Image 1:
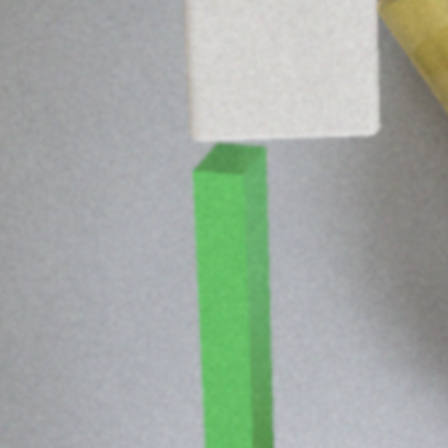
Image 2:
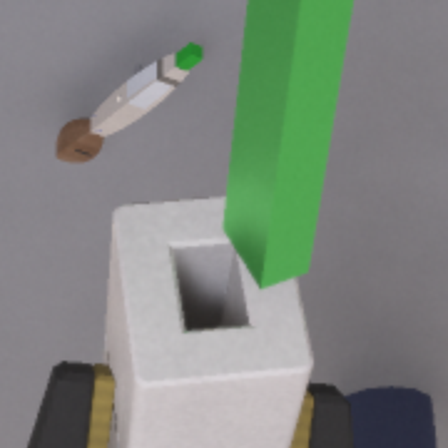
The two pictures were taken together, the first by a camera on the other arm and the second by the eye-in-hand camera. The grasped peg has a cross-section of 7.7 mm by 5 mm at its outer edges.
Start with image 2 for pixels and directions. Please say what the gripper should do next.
Swing the grasped peg's tail end 2° to the right and 8° nearer to the camera, pivoting on its tip. Roll it 17° clockwise, as seen from its tail end. Shift the grasped peg 4 mm to the left and 2 mm nearer to the camera. Then slide it straight in.
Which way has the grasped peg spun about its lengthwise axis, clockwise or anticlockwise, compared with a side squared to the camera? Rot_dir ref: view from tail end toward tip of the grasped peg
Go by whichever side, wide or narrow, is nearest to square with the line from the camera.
Anticlockwise
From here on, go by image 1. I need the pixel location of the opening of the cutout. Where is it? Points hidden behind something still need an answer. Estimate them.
(280, 116)
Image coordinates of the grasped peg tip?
(230, 158)
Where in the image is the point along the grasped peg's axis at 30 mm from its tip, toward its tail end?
(239, 429)
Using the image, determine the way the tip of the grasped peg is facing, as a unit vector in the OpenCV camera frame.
[-0.06, -0.95, -0.30]
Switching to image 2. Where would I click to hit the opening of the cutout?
(211, 283)
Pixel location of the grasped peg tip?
(264, 250)
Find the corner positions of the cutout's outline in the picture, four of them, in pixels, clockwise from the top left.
(172, 245), (235, 240), (250, 322), (185, 328)
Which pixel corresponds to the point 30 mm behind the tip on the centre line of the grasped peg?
(296, 21)
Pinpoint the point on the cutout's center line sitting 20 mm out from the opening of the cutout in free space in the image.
(229, 170)
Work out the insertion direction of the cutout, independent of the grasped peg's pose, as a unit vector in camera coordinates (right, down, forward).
[-0.05, 0.64, 0.77]
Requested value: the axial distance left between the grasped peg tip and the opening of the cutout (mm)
4 mm
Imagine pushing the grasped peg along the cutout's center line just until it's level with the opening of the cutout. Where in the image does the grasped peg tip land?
(260, 271)
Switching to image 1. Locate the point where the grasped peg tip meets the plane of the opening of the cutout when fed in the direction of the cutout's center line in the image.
(228, 117)
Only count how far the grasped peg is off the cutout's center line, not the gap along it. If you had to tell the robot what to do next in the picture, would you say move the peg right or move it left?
I'd say move it right.
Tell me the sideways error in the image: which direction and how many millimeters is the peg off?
Left, 5 mm
